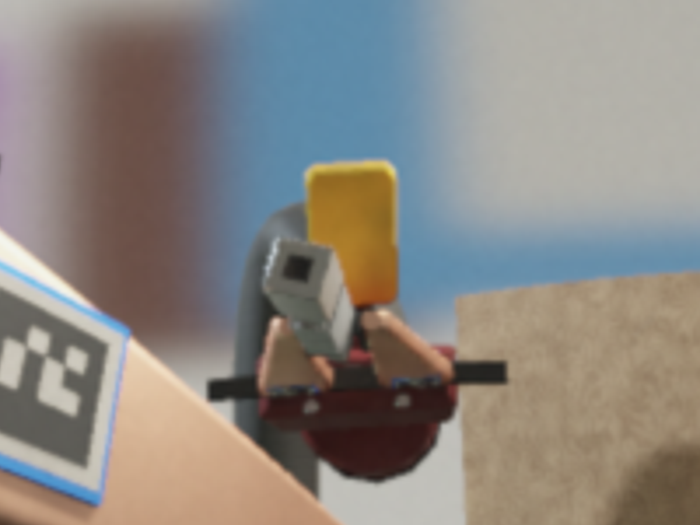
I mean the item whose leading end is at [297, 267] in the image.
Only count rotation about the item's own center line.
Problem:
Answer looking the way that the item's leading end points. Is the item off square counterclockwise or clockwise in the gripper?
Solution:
counterclockwise
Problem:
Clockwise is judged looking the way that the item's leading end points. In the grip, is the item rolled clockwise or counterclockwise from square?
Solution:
counterclockwise
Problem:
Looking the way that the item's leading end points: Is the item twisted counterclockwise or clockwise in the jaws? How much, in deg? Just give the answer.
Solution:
17.8° counterclockwise
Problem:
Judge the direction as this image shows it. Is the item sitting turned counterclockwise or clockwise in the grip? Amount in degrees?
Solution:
17.8° clockwise
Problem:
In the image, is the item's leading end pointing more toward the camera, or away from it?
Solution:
toward
